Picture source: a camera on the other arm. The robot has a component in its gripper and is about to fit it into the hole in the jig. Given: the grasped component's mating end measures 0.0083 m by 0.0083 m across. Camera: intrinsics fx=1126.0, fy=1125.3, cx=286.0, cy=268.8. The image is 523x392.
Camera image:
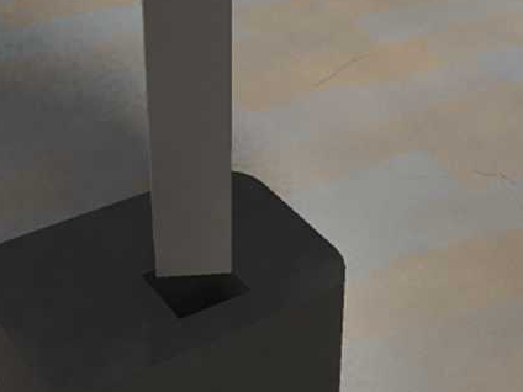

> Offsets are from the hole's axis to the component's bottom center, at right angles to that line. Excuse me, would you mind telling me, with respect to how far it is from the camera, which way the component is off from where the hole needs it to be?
Too near the camera
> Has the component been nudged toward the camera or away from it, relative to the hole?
Toward it
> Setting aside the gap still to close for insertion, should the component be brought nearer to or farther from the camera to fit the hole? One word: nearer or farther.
farther
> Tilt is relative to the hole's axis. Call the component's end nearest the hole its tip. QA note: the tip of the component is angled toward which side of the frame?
Left
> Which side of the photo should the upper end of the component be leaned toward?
The left.
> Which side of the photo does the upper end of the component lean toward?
The right.
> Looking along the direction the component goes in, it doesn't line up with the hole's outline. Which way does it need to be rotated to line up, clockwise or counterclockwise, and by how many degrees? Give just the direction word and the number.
counterclockwise 25
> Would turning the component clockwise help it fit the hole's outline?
No.
